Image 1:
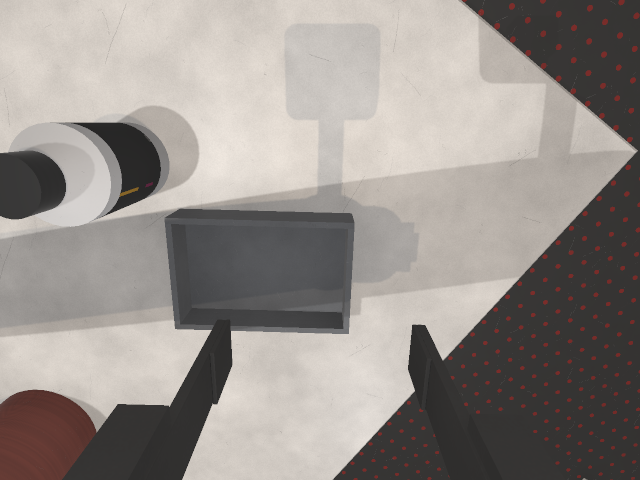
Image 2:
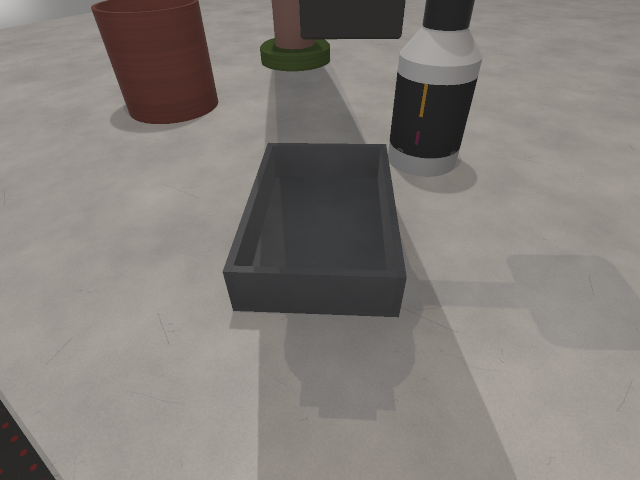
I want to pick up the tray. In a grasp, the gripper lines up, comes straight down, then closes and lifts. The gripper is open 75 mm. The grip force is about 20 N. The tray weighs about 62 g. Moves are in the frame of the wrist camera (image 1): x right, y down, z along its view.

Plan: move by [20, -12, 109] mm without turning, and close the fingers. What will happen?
It's held firmly, and lifts cleanly.

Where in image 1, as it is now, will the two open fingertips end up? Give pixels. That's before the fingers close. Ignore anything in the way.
[295, 284] and [402, 286]
